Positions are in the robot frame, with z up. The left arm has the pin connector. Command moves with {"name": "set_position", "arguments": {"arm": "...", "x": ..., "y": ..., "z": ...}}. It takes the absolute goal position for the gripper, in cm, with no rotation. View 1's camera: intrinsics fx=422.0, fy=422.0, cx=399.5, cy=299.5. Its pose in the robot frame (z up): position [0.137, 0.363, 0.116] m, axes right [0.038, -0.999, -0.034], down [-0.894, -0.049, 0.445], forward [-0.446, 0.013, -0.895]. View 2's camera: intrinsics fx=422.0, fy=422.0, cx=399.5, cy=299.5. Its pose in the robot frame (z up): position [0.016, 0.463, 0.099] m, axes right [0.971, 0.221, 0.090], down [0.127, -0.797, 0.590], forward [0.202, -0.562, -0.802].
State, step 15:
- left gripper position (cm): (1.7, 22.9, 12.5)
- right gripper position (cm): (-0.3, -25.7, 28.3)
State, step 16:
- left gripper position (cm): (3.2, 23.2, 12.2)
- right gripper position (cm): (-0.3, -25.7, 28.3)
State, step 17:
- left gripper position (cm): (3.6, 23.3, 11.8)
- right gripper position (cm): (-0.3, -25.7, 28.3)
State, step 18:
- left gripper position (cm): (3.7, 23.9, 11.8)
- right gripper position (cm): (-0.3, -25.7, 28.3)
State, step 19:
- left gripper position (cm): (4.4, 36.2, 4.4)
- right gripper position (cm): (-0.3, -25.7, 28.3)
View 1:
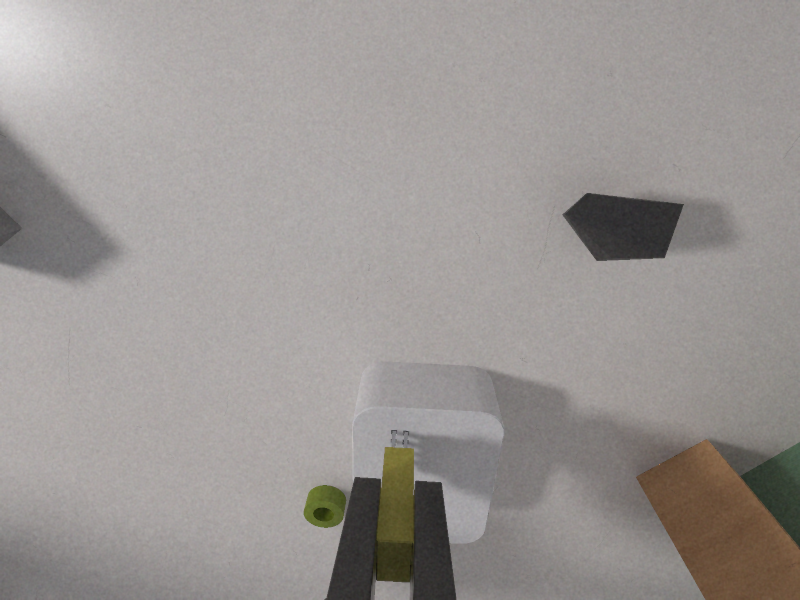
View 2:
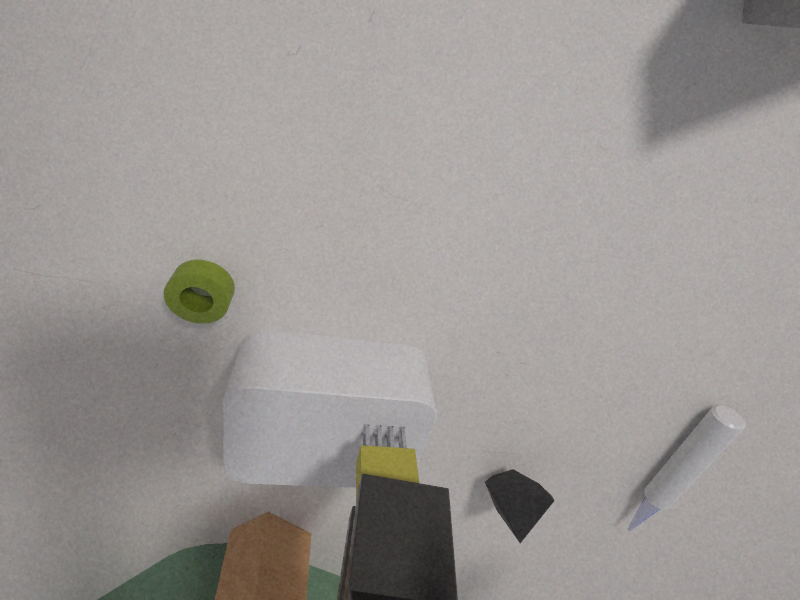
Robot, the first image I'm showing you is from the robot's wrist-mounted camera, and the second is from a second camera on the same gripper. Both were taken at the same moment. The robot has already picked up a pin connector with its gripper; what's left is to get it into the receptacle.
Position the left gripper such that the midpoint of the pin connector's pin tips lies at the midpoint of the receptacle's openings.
{"name": "set_position", "arguments": {"arm": "left", "x": 4.4, "y": 36.2, "z": 4.4}}

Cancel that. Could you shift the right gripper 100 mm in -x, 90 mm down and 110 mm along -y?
{"name": "set_position", "arguments": {"arm": "right", "x": -10.3, "y": -36.7, "z": 19.3}}

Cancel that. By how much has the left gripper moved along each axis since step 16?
(1.2, 13.0, -7.8)
